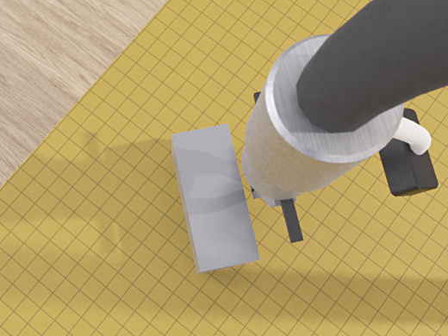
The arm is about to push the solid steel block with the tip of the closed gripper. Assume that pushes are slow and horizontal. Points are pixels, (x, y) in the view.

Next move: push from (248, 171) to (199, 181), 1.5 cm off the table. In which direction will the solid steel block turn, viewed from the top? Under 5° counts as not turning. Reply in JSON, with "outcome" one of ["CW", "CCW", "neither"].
{"outcome": "CCW"}
